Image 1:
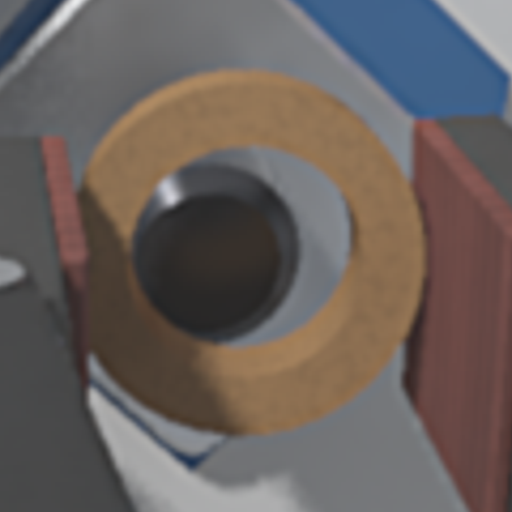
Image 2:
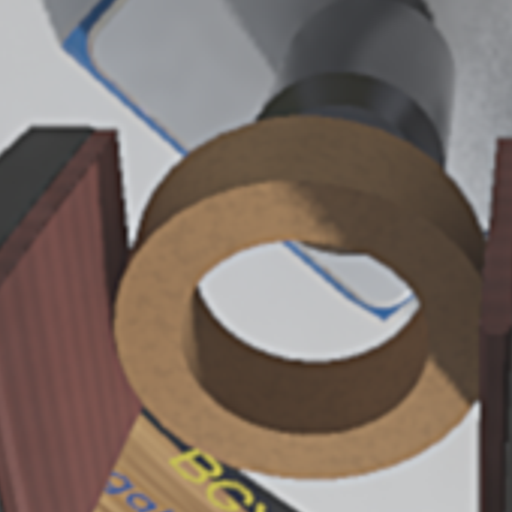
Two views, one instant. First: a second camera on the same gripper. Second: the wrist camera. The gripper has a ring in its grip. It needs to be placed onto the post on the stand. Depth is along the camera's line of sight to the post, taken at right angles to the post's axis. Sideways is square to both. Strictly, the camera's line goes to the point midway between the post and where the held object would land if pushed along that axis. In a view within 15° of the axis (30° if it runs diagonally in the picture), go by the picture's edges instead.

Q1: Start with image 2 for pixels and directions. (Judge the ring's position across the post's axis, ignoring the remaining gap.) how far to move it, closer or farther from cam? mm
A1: closer, 5 mm

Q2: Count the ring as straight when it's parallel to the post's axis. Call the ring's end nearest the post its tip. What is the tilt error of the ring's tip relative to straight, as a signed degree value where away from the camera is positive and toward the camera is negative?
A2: -5°

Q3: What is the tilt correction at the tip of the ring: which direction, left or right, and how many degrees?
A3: Right, 6°

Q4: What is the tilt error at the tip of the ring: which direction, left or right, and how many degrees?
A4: Left, 6°
